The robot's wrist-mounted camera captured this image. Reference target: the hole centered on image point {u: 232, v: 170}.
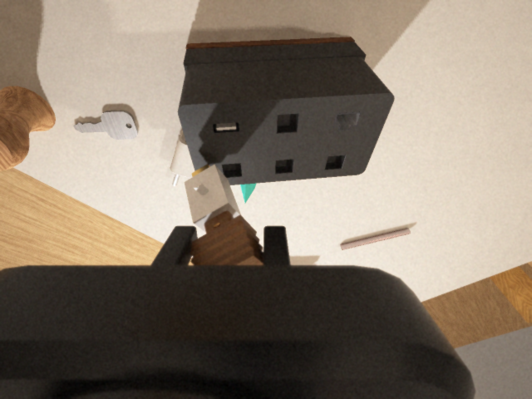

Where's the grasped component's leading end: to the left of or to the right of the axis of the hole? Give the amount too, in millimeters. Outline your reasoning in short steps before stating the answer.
Tip at [204, 173], hole at [232, 170]
Gap along the axis ≈ 5.4 mm
Pushed straight in, it lands at [205, 167]
Its miss has a component of 27.3 px to the left
Scale that way ≈ 1.77 px/mm
Offset = 27.3 / 1.77 = 15.4 mm
Answer: 15.4 mm left

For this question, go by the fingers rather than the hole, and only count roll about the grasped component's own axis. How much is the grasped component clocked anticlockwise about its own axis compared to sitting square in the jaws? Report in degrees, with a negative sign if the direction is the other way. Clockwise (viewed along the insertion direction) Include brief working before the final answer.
Across its tip, its midline runs from [197, 178] to [212, 169]
Square in the fingers, that would run from [195, 175] to [213, 171]
So it's rolled about 22° anticlockwise
Answer: 22

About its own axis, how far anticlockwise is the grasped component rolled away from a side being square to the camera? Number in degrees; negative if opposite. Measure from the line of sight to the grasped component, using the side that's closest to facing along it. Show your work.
Across its tip, its midline runs from [197, 178] to [212, 169]
Square to the camera, that would run from [195, 176] to [213, 171]
So it's rolled about 20° anticlockwise
Answer: 20

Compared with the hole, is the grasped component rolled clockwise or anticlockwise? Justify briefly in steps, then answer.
Across its tip, its midline runs from [197, 178] to [212, 169]
Matched to the hole, that would run from [195, 175] to [213, 171]
So it's rolled about 22° anticlockwise
Answer: anticlockwise

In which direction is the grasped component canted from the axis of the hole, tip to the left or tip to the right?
left

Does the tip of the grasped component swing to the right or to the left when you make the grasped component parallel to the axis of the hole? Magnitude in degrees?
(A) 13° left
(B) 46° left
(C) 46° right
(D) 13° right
D

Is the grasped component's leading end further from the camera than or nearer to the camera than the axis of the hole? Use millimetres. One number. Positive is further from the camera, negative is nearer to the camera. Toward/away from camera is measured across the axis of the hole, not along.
-2.2

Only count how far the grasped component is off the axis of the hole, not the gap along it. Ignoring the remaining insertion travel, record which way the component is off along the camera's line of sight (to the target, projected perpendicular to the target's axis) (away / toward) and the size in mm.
Toward, 2.2 mm

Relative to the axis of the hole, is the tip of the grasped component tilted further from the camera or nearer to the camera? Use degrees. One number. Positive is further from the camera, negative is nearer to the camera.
3

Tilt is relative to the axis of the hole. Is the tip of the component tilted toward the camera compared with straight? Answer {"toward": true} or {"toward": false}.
{"toward": false}
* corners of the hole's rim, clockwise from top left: [222, 164], [240, 163], [241, 176], [224, 177]
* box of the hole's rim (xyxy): [222, 163, 241, 177]
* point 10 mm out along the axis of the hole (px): [232, 183]
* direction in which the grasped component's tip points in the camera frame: [-0.34, -0.71, 0.62]
